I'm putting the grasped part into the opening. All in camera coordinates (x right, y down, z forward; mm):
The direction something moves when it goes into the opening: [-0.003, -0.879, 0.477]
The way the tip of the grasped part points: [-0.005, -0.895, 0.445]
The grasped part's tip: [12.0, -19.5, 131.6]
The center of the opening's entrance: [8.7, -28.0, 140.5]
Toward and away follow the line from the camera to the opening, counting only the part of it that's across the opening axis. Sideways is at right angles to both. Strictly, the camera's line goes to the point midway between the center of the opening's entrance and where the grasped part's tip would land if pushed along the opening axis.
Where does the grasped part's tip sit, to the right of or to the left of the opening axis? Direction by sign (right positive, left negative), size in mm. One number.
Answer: 3.6
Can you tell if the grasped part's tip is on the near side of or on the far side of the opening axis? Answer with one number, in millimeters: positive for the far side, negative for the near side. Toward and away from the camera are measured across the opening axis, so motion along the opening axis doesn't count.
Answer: -3.4
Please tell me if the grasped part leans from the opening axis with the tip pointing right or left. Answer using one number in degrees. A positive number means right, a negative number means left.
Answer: 0
